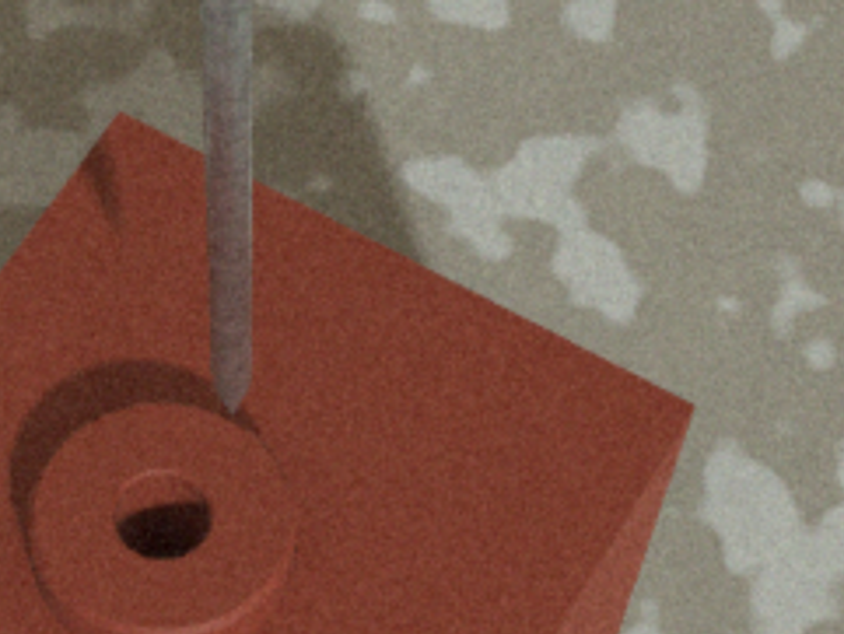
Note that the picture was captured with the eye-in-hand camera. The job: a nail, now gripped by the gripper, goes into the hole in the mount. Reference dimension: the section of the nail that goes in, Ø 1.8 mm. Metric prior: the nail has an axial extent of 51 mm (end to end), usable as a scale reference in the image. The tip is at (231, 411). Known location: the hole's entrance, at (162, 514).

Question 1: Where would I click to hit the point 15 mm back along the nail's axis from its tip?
(229, 209)

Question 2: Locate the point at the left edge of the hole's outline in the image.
(113, 514)

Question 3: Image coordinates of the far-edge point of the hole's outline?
(161, 472)

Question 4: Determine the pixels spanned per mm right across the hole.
20.4

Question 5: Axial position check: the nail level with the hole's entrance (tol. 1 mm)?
No

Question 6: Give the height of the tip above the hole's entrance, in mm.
9.1

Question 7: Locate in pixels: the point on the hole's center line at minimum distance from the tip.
(157, 409)

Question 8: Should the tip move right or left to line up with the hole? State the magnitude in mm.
3.4 mm left

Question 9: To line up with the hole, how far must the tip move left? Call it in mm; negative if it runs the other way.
3.4

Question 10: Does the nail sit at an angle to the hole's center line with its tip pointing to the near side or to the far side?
Far side

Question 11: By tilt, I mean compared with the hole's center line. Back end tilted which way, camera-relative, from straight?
Toward the camera.
